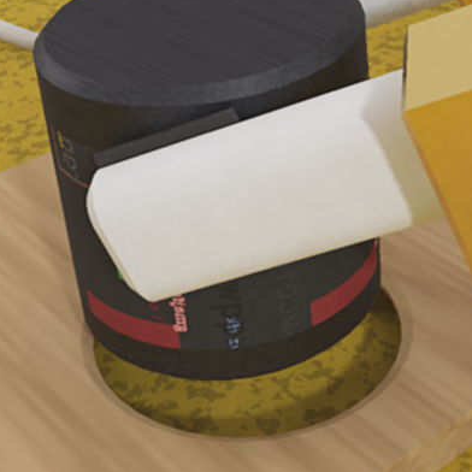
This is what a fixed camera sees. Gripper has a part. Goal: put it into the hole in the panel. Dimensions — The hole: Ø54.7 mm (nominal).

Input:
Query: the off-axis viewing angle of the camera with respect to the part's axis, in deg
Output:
54.1°
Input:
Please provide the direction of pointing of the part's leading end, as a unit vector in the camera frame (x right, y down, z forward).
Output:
[0.10, 0.89, 0.45]
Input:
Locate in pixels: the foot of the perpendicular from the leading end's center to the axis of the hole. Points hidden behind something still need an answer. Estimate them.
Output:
(244, 289)
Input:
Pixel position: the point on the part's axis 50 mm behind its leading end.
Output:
(198, 29)
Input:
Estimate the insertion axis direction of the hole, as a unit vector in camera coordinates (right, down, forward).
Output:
[0.05, 0.88, 0.47]
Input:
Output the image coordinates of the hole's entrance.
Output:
(246, 323)
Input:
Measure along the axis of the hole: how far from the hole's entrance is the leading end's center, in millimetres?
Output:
7.5 mm
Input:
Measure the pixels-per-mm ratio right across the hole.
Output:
5.6
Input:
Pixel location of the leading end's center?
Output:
(232, 289)
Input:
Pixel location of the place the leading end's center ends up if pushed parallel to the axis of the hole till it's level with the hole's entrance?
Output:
(234, 323)
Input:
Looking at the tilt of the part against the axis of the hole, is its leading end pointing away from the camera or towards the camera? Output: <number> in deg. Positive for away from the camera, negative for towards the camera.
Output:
-1.1
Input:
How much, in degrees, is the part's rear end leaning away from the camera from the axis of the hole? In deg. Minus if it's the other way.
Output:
1.1
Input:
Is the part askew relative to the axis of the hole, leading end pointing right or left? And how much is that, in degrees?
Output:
right, 2.8°
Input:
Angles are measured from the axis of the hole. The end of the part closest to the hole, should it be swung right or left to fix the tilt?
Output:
It should be swung left.
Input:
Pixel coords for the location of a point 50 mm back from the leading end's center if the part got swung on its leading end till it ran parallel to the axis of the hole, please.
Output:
(214, 30)
